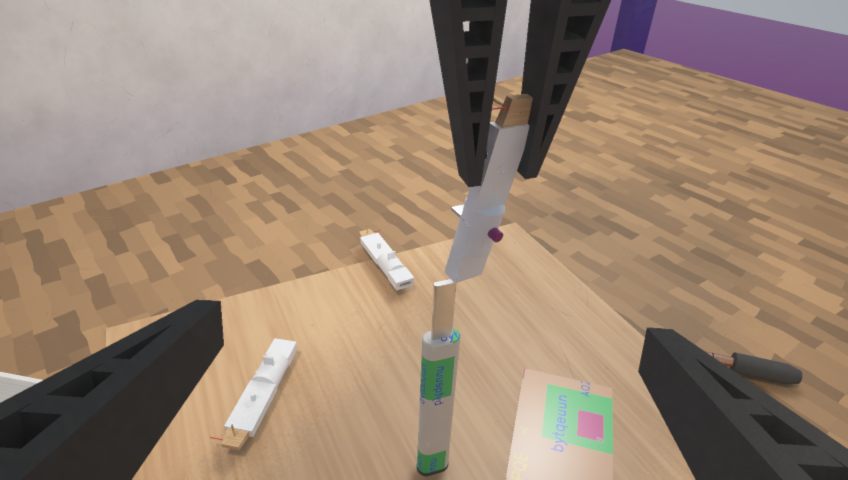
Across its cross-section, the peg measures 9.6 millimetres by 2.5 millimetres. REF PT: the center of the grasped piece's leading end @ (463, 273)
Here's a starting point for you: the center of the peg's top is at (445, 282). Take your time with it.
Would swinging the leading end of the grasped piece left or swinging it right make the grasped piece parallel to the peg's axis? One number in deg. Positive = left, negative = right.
-10

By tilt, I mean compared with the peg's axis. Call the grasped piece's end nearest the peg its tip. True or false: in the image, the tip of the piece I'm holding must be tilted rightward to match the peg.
True

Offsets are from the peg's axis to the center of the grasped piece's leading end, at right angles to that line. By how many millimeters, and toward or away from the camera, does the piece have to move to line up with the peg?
3.0 mm toward the camera.

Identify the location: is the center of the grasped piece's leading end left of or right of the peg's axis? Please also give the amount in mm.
6.8 mm right

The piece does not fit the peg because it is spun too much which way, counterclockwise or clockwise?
counterclockwise

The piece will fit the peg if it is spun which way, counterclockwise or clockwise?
clockwise

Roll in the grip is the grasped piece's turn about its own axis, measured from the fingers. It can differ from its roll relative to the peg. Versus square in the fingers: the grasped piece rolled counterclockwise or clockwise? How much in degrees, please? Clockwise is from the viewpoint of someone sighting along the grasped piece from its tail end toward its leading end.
17° counterclockwise
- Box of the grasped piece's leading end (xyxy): [443, 263, 482, 284]
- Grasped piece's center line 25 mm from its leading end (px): (479, 222)
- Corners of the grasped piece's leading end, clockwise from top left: (443, 272), (470, 263), (482, 274), (454, 284)
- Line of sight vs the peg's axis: 51°
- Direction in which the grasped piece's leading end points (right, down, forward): [-0.20, 0.79, 0.58]
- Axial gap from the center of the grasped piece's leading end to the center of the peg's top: 2.8 mm
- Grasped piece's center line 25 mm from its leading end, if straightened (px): (468, 220)
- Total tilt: 10°
